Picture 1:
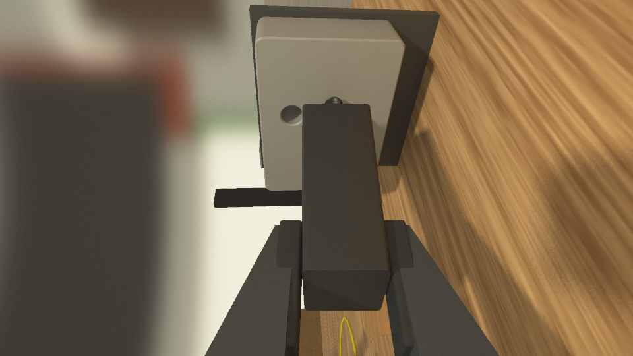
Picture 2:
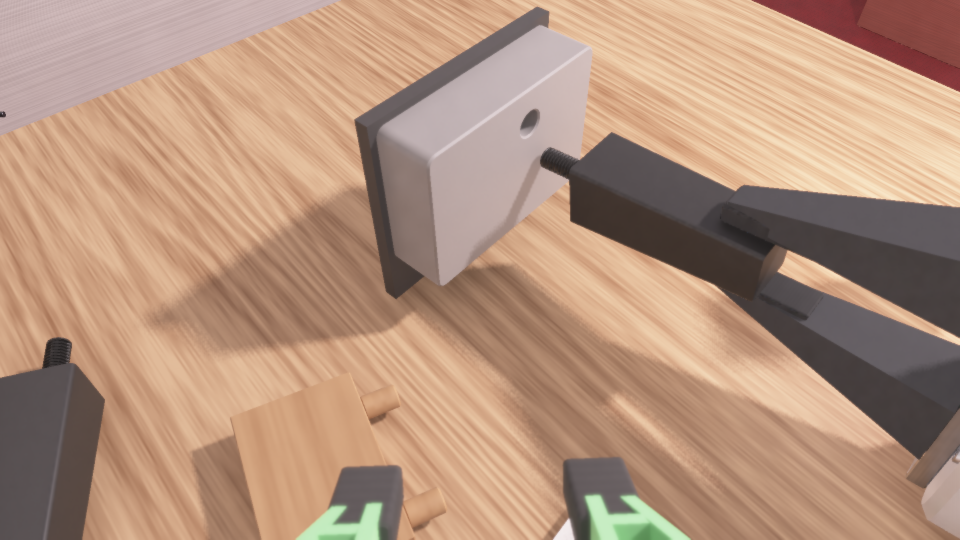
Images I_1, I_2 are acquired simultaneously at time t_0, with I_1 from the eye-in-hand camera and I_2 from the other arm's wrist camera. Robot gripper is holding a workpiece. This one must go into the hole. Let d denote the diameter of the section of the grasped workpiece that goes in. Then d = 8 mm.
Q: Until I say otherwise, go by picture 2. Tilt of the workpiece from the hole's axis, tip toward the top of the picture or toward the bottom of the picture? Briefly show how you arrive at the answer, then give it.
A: Tip at (546,157)
50 mm back along its center line: (669,213)
If it were straight, that would be at (667,222)
The difference has a component of 8.7 px toward the top of the picture
At about 3.16 px/mm, that's 8.7 / 3.16 = 2.8 mm
Its rear end leans asin(2.8 / 50) = 3° that way, so its tip points toward the bottom of the picture
=> Down
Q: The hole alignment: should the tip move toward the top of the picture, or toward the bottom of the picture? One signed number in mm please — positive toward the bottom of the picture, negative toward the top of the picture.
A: -7.4
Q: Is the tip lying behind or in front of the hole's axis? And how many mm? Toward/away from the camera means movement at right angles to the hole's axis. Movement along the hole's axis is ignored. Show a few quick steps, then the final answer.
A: Picture 2: tip at (546,157), hole at (530,123)
Picture 1: tip at (333,104), hole at (292,115)
Let g be the gap along the axis, d the offset away from picture 2's camera, and s the offset downward in picture 2
s ≈ 7.4 mm
In picture 2 it looks 10.6 mm out along the axis: 0.87 g + 0.48 d - 0.01 s = 10.6
In picture 1 it looks -4.3 mm out along the axis: 0.55 g - 0.57 d + 0.61 s = -4.3
Solving: g = 2.4 mm, d = 17.8 mm
=> Behind, 17.8 mm
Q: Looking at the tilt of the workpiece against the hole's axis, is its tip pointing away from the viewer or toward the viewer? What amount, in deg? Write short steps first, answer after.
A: If it were straight, the workpiece would be seen about 63° from end-on
It's seen about 60° from end-on
Its rear end leans 63 - 60 = 3° toward the viewer, so its tip points away from the viewer
=> Away, 3 deg
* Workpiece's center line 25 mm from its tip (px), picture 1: (335,140)
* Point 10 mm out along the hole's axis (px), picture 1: (292,129)
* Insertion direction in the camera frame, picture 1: [-0.08, -0.68, 0.73]
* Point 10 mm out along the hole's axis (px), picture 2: (553,136)
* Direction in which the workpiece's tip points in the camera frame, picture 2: [-0.74, -0.44, 0.51]
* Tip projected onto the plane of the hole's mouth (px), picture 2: (541,154)
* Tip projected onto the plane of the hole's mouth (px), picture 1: (333,101)
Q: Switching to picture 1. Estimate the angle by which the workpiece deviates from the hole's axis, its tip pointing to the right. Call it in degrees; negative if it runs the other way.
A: +5
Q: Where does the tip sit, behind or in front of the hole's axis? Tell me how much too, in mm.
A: In front, 4.7 mm
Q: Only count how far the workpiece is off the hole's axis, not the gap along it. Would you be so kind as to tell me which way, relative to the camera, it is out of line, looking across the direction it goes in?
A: Toward the camera
